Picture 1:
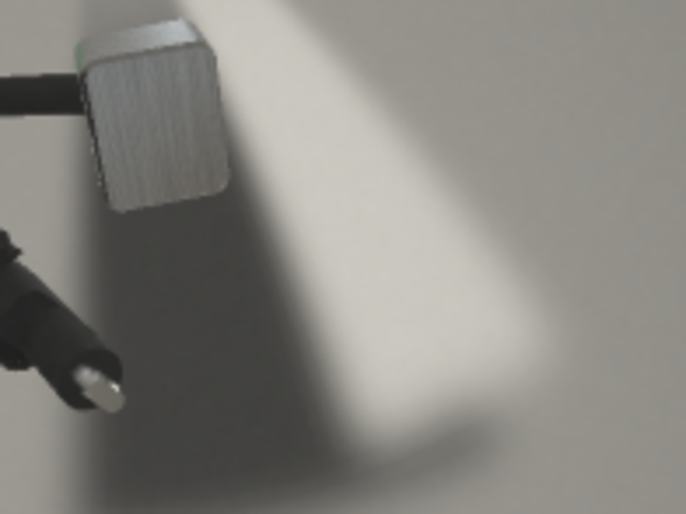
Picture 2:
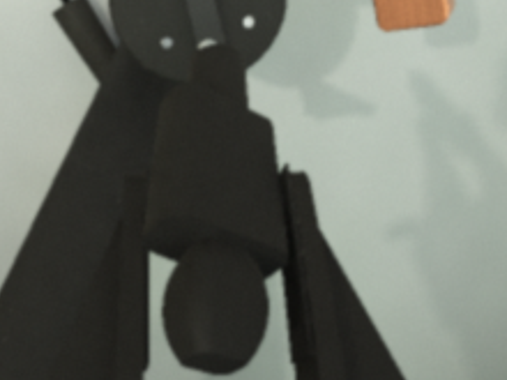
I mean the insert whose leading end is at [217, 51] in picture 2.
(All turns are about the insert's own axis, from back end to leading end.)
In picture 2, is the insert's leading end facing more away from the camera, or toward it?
Away

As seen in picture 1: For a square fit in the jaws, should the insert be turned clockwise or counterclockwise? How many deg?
28° clockwise

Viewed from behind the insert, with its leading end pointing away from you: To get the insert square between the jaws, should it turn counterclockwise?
Yes
